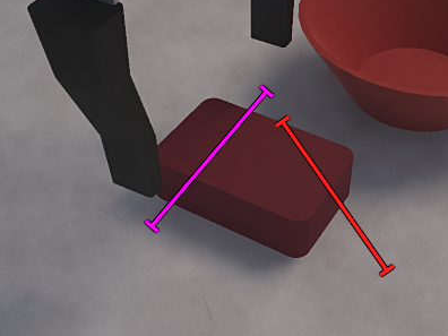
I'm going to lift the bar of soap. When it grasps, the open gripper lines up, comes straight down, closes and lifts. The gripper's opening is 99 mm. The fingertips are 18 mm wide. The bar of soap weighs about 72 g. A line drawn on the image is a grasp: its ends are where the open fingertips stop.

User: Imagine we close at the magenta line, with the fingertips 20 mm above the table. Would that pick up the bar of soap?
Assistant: Yes
